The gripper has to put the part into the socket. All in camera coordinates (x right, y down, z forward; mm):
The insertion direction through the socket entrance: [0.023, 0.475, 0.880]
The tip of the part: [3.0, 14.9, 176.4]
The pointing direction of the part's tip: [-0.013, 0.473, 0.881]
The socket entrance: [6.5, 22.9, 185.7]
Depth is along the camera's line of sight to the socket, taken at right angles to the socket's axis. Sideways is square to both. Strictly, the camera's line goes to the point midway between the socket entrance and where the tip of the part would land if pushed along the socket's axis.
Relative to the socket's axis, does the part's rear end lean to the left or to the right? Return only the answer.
right
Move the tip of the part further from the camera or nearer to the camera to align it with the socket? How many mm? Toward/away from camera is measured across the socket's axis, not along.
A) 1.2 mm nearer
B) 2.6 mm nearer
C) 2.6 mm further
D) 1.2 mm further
B
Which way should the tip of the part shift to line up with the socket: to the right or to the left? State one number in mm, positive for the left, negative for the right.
-3.3
